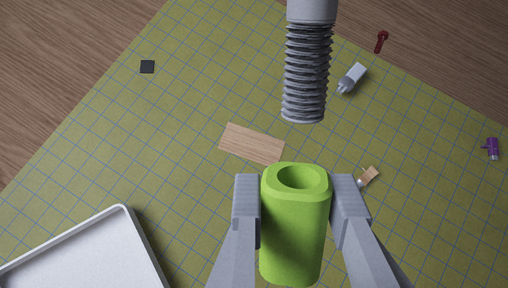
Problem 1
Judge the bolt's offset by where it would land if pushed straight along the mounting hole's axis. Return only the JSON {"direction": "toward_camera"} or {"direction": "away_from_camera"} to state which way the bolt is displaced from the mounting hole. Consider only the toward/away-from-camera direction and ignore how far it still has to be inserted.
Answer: {"direction": "away_from_camera"}

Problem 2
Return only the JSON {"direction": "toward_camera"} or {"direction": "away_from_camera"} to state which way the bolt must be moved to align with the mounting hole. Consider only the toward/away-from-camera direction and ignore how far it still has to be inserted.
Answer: {"direction": "toward_camera"}

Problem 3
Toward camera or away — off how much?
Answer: 6.8 mm away from the camera.
